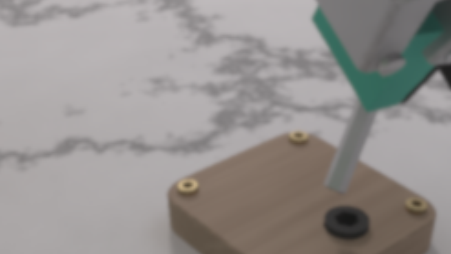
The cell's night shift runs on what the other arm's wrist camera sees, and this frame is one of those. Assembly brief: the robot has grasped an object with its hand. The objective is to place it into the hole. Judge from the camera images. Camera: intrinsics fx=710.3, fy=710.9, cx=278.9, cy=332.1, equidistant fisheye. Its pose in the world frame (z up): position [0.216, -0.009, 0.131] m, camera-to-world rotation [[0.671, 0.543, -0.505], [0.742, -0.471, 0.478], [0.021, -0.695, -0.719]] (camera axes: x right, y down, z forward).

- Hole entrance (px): (347,218)
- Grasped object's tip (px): (333,190)
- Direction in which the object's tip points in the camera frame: [-0.35, 0.90, 0.26]
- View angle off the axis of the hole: 53.6°
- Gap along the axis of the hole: 7.2 mm
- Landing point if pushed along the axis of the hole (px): (331,217)
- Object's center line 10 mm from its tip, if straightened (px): (337,149)
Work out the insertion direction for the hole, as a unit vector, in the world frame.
[0.00, 0.00, -1.00]
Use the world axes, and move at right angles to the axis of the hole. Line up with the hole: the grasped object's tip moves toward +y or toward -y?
+y
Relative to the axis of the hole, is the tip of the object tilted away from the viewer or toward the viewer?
Toward
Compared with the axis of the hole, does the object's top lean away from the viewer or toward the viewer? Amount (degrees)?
Away, 31.3°
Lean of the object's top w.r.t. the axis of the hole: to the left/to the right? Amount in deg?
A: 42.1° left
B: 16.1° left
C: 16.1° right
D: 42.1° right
C
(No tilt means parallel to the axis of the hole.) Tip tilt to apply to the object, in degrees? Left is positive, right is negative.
-16.1°
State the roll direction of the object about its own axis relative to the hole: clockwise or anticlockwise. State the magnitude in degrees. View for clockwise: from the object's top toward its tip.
Can't tell exactly from this view: probably between 21.0° clockwise and 11.0° anticlockwise. I'd look again from closer, or from another side.
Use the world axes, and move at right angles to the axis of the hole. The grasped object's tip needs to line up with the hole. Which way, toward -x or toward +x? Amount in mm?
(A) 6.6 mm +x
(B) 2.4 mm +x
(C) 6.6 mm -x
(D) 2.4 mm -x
B
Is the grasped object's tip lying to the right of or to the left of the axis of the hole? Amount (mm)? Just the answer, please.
Left, 3.4 mm
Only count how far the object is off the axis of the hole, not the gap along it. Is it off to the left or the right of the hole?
left
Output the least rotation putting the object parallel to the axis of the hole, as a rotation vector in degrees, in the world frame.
[34, 7, 0]
